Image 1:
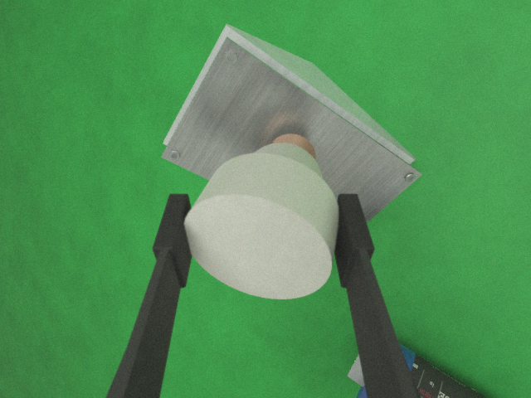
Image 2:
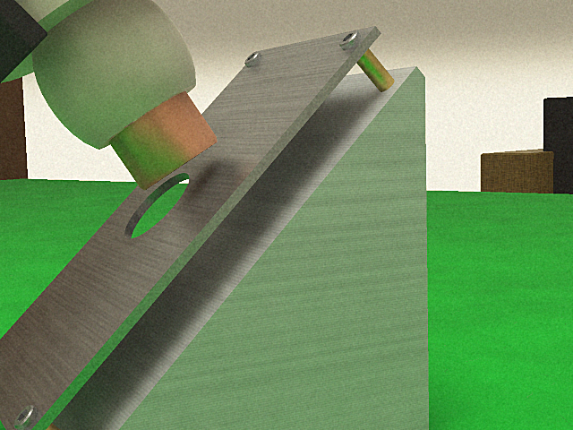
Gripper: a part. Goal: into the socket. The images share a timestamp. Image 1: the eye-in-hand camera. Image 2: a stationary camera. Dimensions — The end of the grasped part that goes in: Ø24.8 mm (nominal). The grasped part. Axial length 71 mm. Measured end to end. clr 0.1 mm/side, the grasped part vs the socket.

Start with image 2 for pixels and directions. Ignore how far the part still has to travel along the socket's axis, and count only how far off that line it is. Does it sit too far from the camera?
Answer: No.

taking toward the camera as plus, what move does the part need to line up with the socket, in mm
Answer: -11 mm

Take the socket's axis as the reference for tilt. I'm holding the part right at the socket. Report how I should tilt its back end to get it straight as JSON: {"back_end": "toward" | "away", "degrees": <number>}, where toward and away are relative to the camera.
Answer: {"back_end": "toward", "degrees": 16}

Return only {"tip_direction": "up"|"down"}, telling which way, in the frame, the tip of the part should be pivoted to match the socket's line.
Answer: {"tip_direction": "up"}

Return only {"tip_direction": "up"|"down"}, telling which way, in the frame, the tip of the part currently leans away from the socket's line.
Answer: {"tip_direction": "down"}

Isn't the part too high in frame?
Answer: Yes

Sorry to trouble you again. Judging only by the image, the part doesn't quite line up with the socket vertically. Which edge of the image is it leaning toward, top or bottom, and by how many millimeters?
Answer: Top, 12 mm

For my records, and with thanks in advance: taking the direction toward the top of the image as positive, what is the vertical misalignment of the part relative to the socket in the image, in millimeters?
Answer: +12 mm
